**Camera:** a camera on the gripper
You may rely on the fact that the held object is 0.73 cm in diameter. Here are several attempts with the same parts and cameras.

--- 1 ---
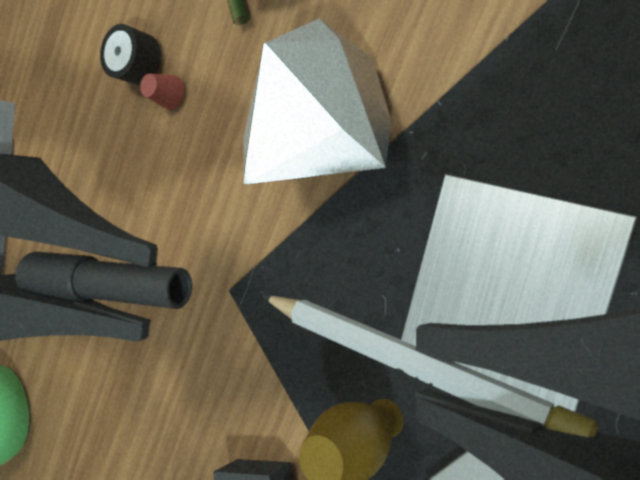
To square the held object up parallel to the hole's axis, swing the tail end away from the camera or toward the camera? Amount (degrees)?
8.5 degrees away
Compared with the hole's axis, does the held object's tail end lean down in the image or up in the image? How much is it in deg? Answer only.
13.8 degrees down
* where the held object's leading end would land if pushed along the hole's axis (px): (188, 287)

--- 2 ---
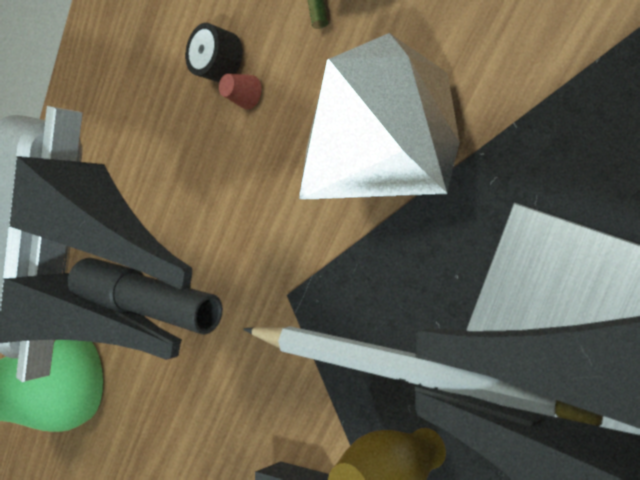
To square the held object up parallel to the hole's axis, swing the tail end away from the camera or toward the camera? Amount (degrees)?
6.3 degrees toward
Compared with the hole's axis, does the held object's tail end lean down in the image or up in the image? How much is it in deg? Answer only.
3.2 degrees up
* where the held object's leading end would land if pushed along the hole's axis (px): (197, 314)

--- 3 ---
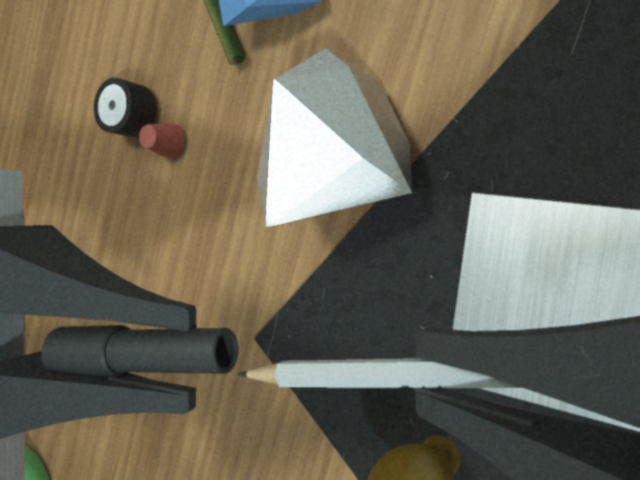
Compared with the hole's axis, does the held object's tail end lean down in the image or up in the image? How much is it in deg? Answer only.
1.3 degrees up
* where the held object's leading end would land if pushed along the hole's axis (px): (229, 373)

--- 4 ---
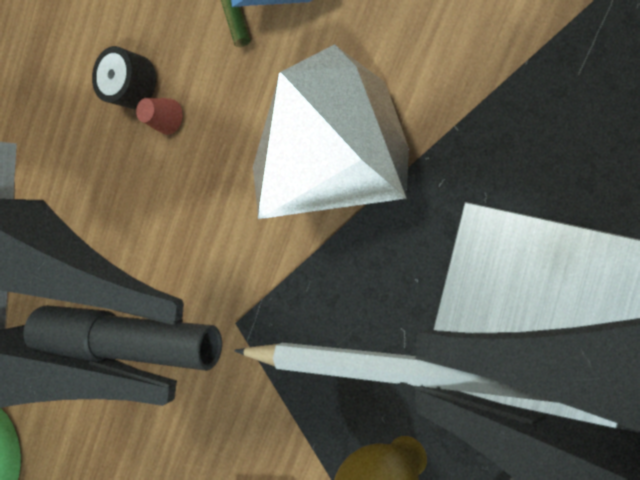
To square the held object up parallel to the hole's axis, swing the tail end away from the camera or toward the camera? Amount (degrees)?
0.0 degrees
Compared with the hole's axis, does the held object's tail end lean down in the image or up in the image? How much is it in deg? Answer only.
0.0 degrees
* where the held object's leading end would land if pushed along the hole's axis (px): (210, 347)

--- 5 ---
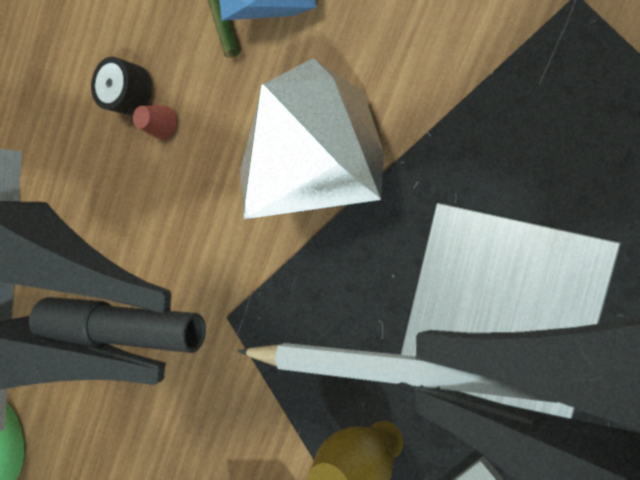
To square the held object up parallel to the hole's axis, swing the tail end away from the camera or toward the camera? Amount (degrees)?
1.8 degrees away
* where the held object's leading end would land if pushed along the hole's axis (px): (168, 343)
